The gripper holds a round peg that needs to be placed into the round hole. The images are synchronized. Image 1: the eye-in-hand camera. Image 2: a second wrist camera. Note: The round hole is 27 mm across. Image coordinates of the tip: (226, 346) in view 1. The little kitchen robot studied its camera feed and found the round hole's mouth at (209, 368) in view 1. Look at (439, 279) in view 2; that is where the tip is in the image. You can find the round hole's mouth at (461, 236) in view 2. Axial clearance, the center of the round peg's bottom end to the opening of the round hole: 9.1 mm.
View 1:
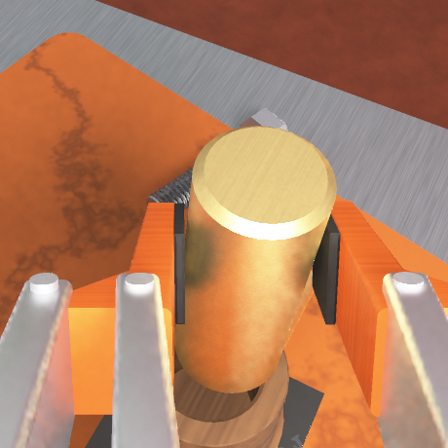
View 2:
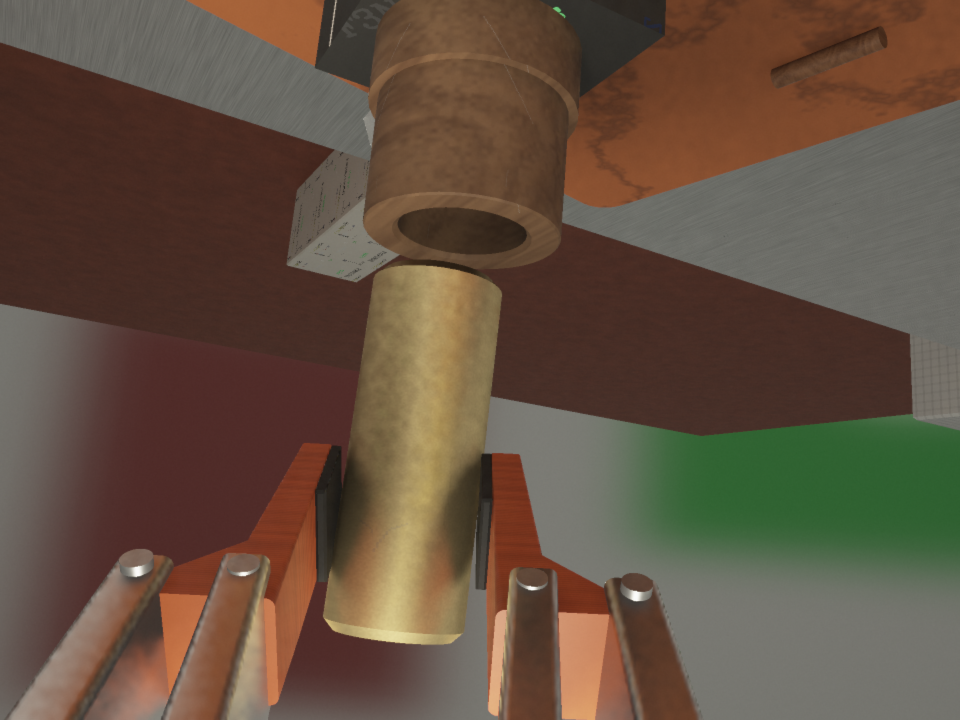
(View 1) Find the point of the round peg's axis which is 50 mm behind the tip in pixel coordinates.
(251, 236)
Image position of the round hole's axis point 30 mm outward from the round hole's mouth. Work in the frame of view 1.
(216, 312)
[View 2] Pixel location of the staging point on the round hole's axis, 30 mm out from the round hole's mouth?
(448, 377)
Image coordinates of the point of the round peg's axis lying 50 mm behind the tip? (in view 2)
(407, 523)
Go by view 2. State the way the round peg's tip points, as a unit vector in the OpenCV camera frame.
[0.11, -0.97, 0.23]
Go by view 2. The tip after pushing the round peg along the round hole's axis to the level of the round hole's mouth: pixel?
(443, 237)
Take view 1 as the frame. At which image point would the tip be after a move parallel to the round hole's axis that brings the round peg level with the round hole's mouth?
(224, 361)
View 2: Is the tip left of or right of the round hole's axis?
Left
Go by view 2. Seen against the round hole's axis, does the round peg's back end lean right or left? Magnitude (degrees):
Left, 2°
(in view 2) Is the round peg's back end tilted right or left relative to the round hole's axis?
Left
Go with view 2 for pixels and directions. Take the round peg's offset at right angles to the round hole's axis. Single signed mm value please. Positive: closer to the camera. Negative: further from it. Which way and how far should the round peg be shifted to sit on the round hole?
1.9
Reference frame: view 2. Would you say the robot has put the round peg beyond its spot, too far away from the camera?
Yes
